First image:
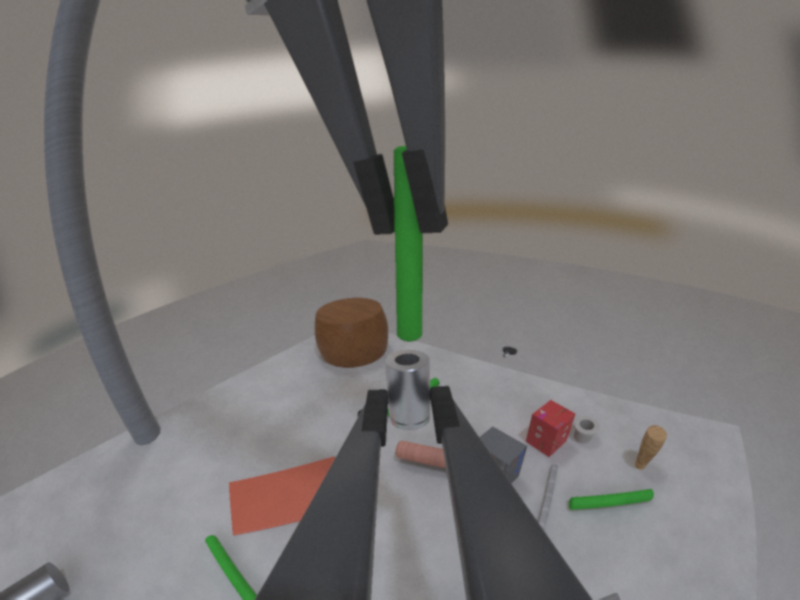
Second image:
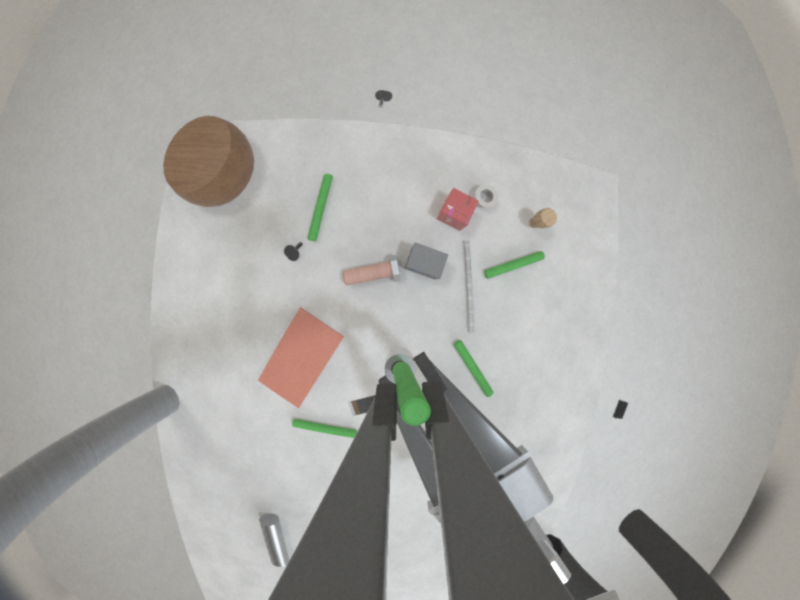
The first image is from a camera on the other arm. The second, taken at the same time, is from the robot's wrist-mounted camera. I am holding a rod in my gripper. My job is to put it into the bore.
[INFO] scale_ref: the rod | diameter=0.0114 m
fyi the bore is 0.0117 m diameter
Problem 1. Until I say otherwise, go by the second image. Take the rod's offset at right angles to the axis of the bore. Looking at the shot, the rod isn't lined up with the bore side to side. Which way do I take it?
Left
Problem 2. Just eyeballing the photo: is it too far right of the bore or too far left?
It's too far right.
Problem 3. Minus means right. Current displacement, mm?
-1.0 mm
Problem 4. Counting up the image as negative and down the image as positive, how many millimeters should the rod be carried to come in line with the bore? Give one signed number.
+1.4 mm
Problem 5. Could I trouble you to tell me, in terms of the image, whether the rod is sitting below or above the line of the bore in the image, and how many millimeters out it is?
Above, 1.4 mm
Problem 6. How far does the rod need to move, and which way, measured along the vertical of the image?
1.4 mm toward the bottom
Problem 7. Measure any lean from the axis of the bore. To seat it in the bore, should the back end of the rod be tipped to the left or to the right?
left
